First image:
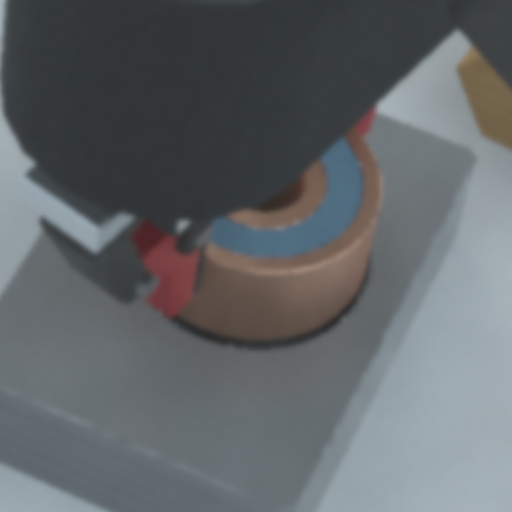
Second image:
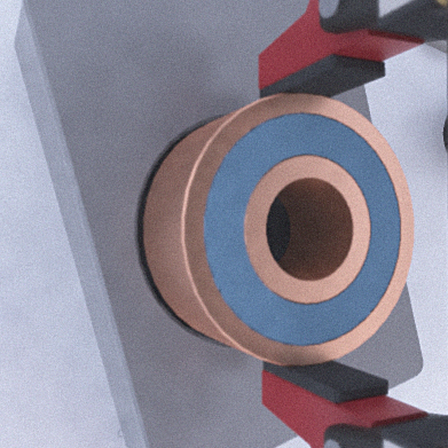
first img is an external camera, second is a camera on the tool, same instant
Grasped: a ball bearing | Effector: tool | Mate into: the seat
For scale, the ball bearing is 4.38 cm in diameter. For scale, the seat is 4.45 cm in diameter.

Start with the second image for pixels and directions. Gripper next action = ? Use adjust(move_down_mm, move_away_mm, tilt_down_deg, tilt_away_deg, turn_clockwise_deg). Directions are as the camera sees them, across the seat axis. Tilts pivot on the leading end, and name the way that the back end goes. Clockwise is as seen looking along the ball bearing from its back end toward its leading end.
adjust(0.0, -0.1, 0, 0, 0)
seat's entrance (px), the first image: [248, 249]
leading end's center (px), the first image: [248, 244]
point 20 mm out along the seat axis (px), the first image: [260, 182]
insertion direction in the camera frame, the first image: [-0.04, 0.65, 0.76]
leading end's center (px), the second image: [253, 230]
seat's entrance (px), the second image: [249, 230]
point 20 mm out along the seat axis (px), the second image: [305, 228]
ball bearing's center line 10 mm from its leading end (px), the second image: [280, 229]
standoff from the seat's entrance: 1.6 mm
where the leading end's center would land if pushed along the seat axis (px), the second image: [250, 230]
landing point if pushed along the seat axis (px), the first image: [247, 249]

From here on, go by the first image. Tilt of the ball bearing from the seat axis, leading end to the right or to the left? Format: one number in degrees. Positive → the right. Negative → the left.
0
